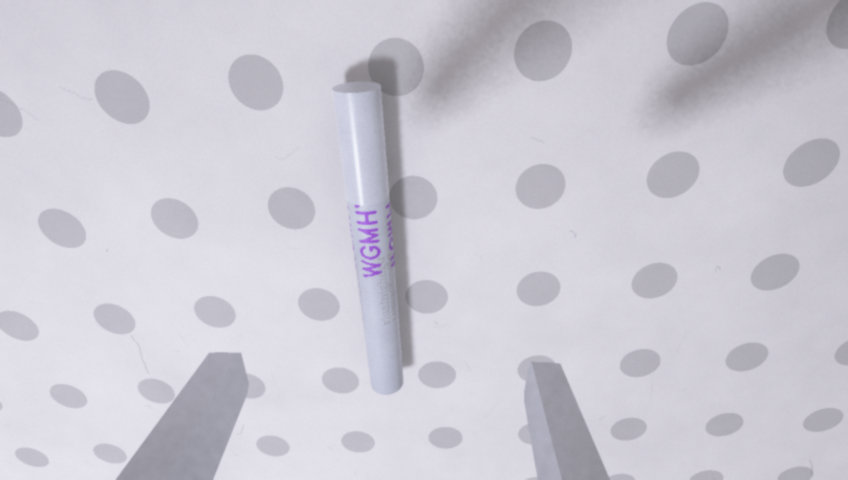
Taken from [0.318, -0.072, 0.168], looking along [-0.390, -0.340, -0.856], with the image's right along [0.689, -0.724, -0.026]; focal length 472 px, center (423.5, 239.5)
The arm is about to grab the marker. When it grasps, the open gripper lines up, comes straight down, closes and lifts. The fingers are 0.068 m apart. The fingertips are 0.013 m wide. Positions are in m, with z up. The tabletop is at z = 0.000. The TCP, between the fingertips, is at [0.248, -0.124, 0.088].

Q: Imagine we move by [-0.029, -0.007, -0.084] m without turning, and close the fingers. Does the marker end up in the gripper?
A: Yes.

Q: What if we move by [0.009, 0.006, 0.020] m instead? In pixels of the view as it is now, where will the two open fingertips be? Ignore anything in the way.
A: [207, 405] and [557, 416]
